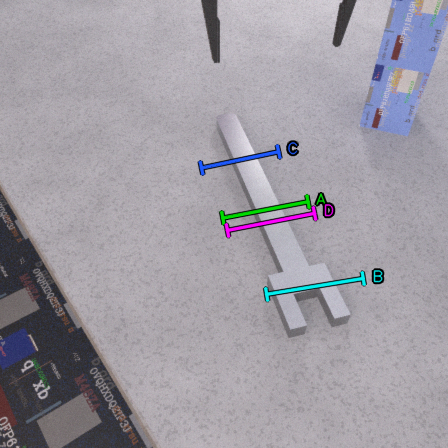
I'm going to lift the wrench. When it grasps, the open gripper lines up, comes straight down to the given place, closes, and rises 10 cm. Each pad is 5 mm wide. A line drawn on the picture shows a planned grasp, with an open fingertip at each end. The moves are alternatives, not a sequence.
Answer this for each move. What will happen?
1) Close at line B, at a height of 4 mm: It swings in the fingers, since they grip too far from its center of mass.
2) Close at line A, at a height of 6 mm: It's held firmly, and lifts cleanly.
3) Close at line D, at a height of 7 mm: It's held firmly, and lifts cleanly.
